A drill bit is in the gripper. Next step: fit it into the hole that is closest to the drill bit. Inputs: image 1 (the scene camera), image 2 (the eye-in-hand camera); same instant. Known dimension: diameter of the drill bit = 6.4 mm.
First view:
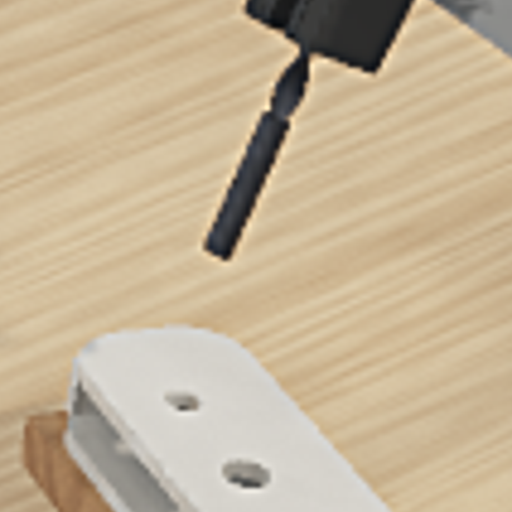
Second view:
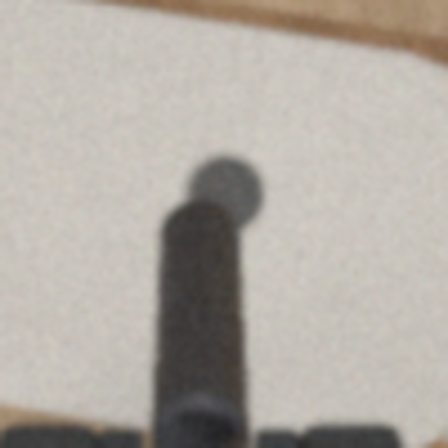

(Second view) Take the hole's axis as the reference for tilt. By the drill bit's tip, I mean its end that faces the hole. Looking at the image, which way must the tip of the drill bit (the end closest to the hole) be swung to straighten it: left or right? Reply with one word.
right

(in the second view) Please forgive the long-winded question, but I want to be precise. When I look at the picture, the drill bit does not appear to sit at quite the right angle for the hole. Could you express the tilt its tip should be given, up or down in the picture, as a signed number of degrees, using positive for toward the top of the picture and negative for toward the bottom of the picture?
-21°

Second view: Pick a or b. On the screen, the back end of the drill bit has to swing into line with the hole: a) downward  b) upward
b

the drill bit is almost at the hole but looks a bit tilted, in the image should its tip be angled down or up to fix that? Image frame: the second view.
its tip should be angled down.

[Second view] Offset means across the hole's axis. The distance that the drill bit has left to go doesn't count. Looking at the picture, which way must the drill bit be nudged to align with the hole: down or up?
Up

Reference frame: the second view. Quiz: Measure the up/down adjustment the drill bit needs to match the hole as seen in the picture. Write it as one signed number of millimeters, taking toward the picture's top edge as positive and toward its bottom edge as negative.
+1.0 mm
